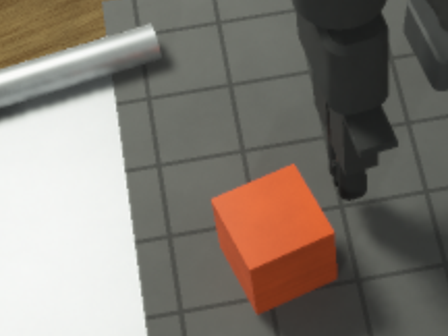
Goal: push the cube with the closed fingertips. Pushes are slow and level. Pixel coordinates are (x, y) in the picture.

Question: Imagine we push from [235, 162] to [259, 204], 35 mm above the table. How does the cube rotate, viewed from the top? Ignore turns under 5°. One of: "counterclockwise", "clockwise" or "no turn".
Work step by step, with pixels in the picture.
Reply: In the picture, it goes mostly down.
The center of mass is at [275, 239]. Projected to the push's height, it's at [274, 229].
The push's line passes through the center of mass.
Pushing down, through the center of mass, slides it with almost no turn.
Answer: no turn
